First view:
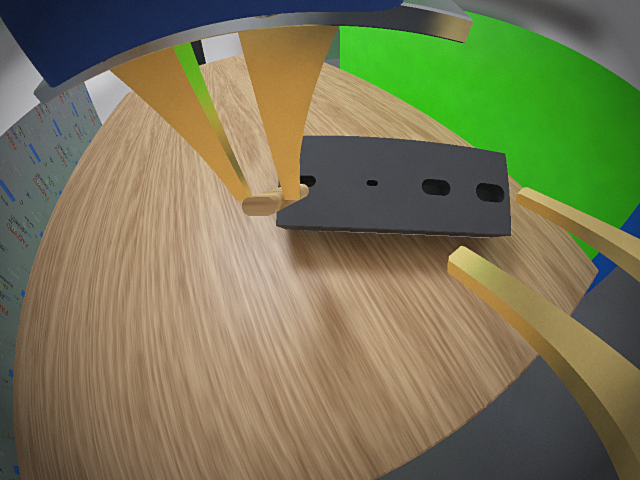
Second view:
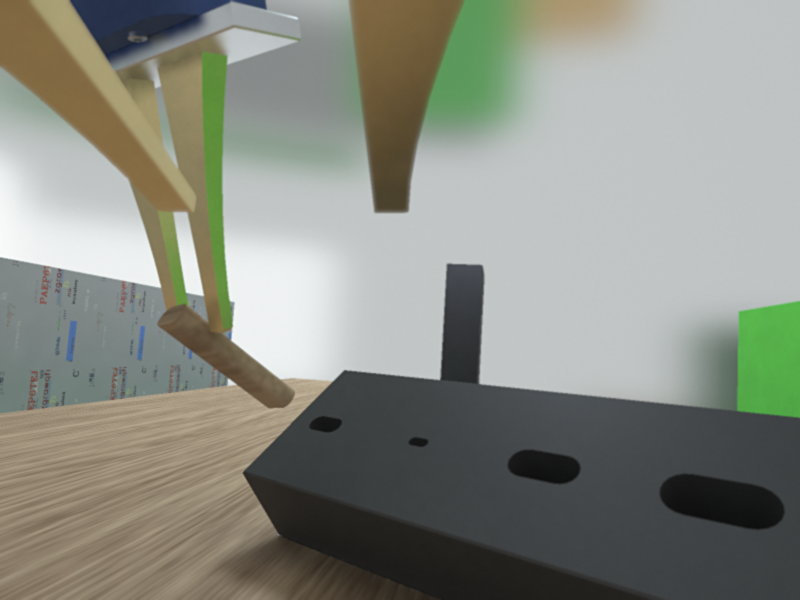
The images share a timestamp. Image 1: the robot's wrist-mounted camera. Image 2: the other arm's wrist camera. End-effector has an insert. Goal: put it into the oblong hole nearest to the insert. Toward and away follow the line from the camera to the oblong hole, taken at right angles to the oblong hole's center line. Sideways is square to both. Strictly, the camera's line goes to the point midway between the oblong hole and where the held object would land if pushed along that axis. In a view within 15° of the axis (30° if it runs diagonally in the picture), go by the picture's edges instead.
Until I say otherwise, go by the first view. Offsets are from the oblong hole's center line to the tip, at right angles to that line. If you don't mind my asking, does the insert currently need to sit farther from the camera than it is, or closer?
farther
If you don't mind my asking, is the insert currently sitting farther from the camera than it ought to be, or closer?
closer
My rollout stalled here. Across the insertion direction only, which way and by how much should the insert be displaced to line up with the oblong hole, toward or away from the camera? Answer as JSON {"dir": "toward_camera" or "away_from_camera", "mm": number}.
{"dir": "away_from_camera", "mm": 9.4}
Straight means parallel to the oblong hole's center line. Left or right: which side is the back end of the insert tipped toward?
Left
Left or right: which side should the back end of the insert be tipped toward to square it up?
Right
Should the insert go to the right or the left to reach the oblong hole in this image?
The right
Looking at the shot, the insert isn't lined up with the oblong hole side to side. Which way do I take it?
Right
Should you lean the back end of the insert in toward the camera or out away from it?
away
